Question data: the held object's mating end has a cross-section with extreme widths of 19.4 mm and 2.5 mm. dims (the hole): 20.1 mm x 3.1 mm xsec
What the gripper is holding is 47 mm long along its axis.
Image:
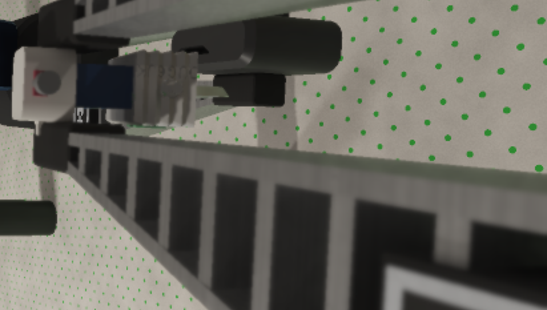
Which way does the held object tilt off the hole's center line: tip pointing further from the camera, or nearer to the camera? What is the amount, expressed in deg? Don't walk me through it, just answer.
11° nearer

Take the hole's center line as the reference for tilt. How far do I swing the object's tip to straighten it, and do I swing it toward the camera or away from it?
11°, away from the camera

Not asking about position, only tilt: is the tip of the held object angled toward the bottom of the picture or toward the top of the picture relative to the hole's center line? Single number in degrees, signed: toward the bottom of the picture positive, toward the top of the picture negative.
-1

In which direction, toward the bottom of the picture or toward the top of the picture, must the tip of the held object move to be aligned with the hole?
up

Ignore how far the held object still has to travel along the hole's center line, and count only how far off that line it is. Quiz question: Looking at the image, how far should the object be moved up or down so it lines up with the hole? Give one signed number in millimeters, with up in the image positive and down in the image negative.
+11 mm

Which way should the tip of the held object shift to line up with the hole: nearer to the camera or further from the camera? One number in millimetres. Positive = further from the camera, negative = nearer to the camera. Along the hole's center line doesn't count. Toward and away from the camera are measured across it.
57

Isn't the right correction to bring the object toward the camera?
No
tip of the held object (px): (212, 92)
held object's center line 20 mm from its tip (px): (129, 89)
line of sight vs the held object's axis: 66°
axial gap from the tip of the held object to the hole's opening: 31 mm
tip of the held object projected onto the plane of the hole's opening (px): (317, 98)
